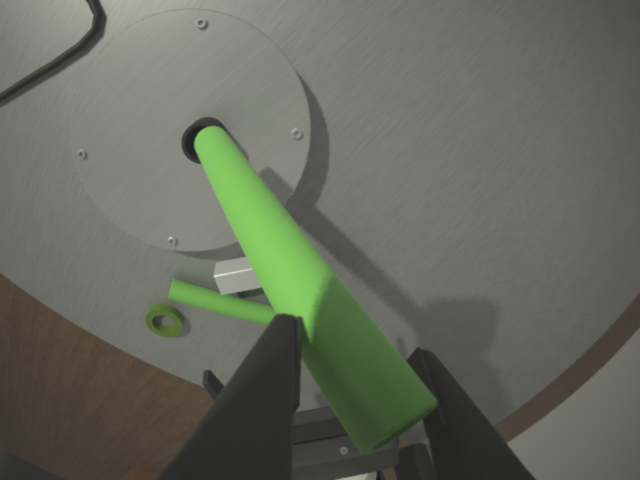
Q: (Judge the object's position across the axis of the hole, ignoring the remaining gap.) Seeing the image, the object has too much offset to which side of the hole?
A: The right
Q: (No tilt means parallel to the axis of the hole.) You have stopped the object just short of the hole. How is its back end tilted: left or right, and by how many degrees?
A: Right, 19°
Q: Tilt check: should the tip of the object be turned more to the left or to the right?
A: right
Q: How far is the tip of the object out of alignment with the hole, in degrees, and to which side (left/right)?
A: 19 degrees, left
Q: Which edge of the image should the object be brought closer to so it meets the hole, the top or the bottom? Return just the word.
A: bottom
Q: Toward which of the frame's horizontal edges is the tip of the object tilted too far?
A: Toward the top edge
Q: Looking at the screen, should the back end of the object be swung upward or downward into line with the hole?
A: upward
